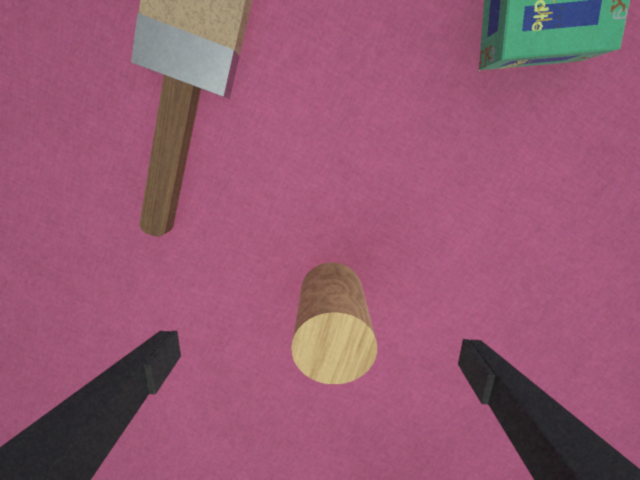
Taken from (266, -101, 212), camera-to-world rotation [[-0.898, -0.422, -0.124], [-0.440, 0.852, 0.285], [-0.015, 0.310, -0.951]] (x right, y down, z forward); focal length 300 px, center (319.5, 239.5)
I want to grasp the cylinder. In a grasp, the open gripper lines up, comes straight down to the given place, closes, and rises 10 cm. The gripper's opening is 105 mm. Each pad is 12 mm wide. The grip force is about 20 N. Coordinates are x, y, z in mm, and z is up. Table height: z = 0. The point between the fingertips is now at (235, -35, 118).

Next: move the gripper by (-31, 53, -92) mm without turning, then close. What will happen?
It slips out as the fingers close.

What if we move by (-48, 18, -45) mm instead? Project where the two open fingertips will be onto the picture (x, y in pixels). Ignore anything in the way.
(289, 348) and (479, 354)

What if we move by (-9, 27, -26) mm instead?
(205, 357) and (420, 364)

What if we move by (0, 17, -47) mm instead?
(210, 311) and (404, 316)

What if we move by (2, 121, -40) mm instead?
(147, 448) and (317, 453)
